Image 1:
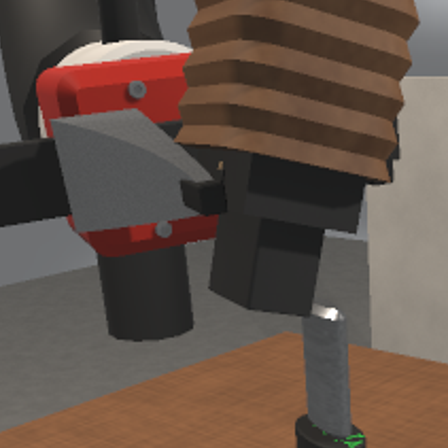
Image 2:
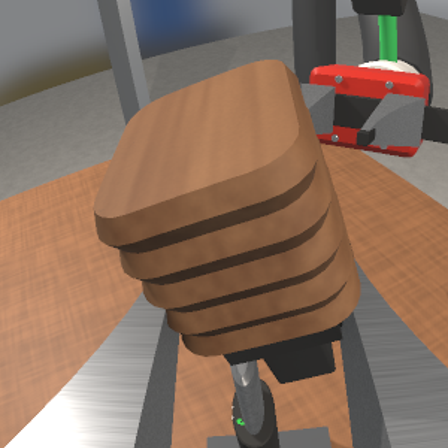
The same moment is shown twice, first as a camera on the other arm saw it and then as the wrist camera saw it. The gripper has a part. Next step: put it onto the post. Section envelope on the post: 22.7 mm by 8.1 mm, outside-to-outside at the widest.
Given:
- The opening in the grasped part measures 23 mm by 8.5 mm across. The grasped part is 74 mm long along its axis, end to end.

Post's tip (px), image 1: (322, 302)
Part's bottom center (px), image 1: (257, 303)
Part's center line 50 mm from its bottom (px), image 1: (288, 95)
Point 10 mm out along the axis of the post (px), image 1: (320, 264)
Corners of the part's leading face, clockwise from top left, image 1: (206, 289), (266, 297), (312, 318), (246, 309)
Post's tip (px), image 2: (241, 351)
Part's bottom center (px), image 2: (302, 334)
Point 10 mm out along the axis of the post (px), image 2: (237, 330)
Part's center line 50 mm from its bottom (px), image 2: (240, 212)
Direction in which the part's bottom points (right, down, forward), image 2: [0.35, 0.70, 0.63]
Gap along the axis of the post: 3 mm
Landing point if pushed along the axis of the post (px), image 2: (302, 340)
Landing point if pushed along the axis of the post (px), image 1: (258, 314)
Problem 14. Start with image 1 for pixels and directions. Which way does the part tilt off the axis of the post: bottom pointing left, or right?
Left
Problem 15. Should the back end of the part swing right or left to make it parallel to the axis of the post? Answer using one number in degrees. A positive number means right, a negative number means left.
-13.1
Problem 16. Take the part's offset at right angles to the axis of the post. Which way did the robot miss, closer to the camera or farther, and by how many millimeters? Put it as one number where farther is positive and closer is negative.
-9 mm
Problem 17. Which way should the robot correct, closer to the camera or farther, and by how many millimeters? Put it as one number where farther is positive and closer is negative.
+9 mm
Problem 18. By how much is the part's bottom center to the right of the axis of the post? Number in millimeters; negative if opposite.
-17
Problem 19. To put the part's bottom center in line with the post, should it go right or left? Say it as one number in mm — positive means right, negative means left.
17
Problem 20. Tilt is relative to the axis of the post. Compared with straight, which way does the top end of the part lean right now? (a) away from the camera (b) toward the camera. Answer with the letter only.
a
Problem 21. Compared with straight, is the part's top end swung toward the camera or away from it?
The top end is swung away from the camera.
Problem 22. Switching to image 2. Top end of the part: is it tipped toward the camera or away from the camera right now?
toward
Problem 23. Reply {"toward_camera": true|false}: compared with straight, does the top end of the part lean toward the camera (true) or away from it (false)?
{"toward_camera": true}
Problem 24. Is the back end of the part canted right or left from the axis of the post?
Left
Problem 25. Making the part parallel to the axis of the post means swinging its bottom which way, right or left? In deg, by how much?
Left, 15.2 degrees
